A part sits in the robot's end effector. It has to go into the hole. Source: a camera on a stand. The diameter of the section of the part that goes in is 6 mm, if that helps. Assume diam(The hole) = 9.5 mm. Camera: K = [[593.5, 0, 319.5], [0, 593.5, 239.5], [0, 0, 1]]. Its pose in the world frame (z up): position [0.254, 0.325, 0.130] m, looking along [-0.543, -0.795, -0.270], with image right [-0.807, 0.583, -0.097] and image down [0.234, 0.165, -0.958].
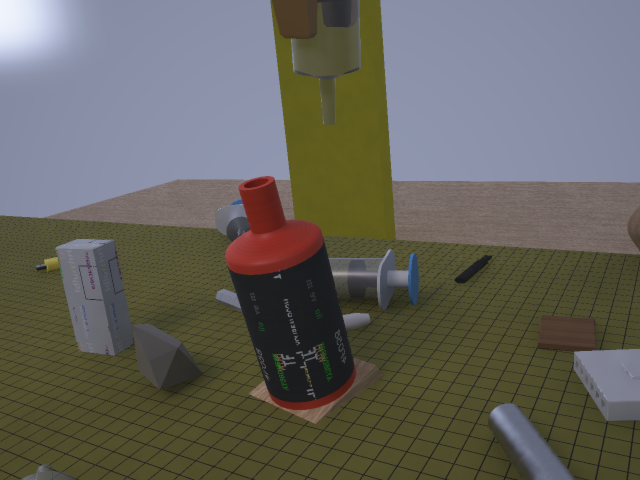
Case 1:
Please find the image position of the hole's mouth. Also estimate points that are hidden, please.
(256, 183)
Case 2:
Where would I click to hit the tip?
(329, 123)
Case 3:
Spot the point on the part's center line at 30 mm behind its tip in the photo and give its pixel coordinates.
(325, 38)
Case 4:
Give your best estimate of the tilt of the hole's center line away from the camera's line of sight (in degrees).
73.7°
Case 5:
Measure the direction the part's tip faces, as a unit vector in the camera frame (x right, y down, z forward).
[0.05, 0.89, 0.45]
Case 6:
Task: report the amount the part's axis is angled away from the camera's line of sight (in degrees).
74.6°
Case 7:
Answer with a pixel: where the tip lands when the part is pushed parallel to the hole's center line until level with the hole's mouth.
(337, 158)
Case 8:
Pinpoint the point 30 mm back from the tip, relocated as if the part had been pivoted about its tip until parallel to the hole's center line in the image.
(311, 40)
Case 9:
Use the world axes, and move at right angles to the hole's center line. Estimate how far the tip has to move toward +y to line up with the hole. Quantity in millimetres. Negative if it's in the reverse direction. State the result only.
-12.1
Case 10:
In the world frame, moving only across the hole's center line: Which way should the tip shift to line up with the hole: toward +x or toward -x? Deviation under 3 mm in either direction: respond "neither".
+x
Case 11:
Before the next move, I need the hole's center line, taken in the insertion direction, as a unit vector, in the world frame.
[-0.18, -0.04, -0.98]
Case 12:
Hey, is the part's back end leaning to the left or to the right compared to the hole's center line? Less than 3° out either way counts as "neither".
right
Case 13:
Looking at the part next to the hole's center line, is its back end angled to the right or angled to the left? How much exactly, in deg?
right, 9.3°
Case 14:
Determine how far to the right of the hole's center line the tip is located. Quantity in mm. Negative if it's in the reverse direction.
31.7
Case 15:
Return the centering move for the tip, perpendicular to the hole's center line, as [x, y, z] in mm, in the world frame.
[29.3, -12.1, -5.0]
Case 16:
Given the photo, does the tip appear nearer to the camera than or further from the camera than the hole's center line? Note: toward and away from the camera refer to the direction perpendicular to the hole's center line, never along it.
further
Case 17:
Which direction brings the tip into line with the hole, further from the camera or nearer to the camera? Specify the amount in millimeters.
nearer, 5.1 mm
